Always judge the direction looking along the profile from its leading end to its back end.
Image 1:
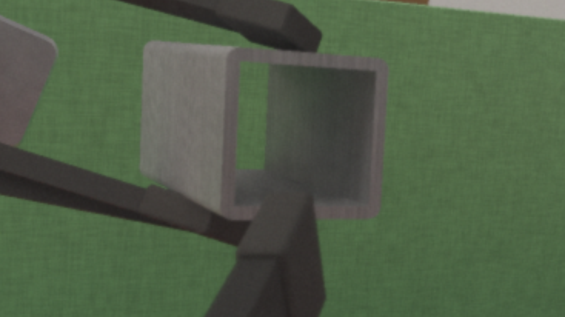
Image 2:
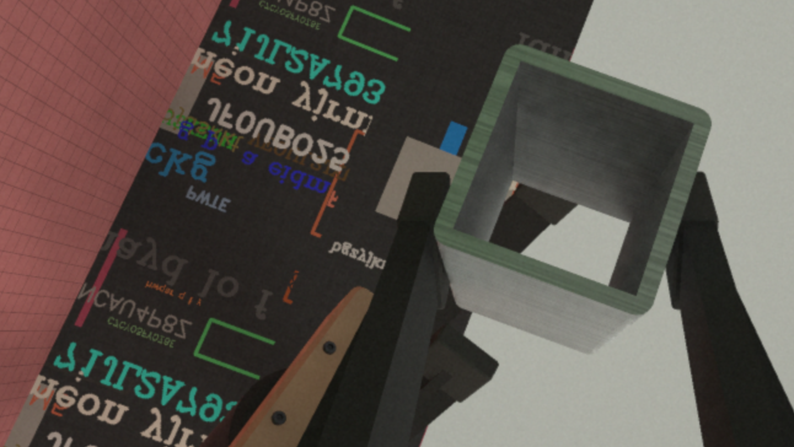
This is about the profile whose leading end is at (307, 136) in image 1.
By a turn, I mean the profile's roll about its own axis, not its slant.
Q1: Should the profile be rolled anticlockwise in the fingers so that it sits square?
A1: No

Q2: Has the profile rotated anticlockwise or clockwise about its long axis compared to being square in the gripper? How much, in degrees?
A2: Anticlockwise, 19.6°
